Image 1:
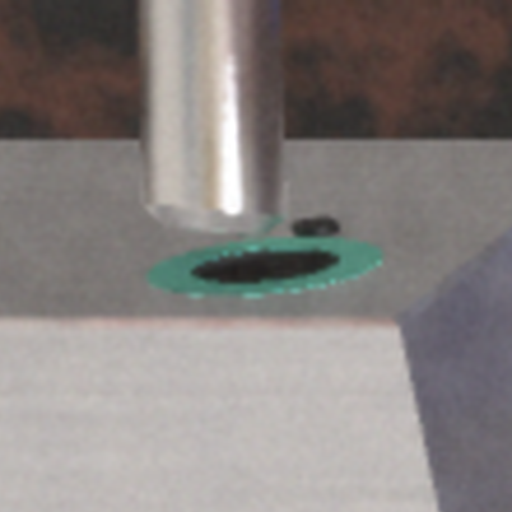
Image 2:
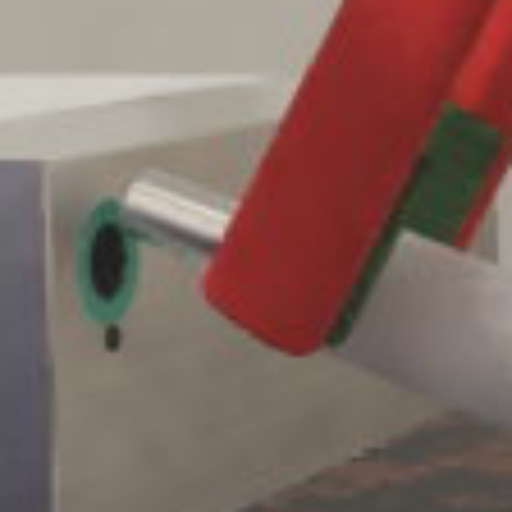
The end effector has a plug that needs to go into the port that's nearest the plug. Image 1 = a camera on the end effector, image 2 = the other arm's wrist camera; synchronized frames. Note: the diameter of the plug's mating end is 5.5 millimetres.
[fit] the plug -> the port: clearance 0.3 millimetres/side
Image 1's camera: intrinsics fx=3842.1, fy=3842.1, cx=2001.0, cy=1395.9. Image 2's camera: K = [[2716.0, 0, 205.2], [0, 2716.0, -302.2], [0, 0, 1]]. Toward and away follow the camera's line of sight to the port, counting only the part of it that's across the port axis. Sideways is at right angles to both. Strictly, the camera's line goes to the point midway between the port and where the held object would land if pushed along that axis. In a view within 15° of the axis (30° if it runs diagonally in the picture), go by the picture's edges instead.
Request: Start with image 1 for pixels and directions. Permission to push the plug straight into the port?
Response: No. Swing the plug's rear end 11 degrees left and 14 degrees to the near side, pivoting on its tip. Move the plug 2 mm right and 5 mm to the far side. Then slide it straight in.
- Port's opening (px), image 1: (266, 266)
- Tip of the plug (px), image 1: (215, 231)
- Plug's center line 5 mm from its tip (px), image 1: (211, 107)
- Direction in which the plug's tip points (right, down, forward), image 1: [-0.08, 0.97, 0.24]
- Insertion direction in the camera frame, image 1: [0.00, 0.86, 0.52]
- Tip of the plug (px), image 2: (134, 199)
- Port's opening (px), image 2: (108, 262)
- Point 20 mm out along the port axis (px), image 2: (341, 269)
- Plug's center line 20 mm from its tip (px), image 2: (352, 287)
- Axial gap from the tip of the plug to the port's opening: 3 mm
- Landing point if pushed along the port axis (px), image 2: (103, 199)
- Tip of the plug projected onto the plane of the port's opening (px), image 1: (230, 296)

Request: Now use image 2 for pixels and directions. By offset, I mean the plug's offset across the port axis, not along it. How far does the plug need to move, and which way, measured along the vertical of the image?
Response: 5 mm toward the bottom

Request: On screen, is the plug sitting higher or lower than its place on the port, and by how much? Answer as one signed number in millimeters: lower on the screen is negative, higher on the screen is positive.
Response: +5 mm
